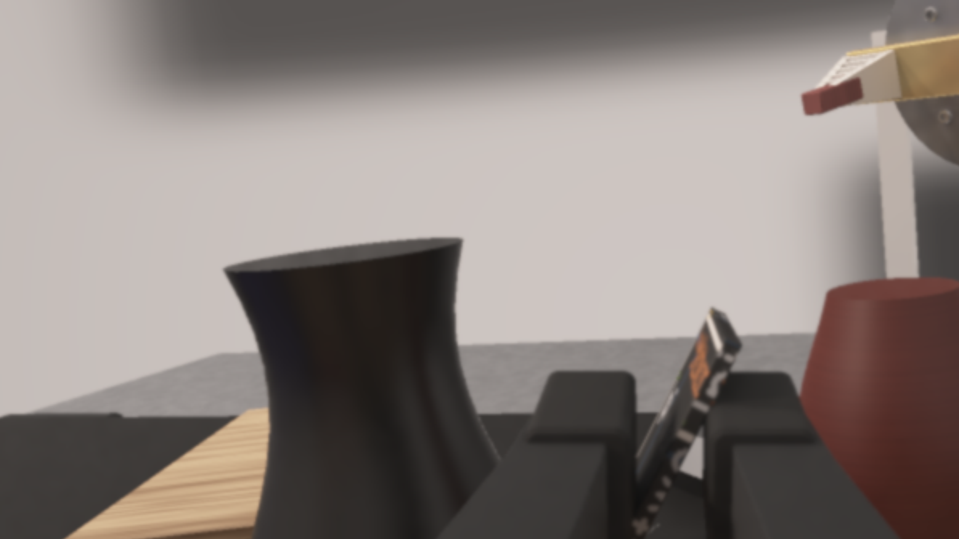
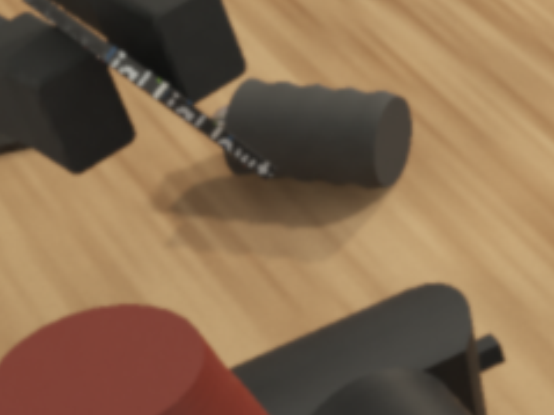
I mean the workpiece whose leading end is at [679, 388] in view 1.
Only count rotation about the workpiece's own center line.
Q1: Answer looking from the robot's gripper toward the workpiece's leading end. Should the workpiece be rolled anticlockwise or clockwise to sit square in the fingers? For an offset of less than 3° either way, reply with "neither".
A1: anticlockwise
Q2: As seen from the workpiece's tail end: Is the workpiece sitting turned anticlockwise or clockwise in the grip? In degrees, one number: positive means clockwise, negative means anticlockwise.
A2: 26
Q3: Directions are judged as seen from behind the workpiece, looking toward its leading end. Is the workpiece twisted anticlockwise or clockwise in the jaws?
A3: clockwise
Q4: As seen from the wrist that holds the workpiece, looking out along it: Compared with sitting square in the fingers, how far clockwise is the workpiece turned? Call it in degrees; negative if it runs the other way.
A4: 26
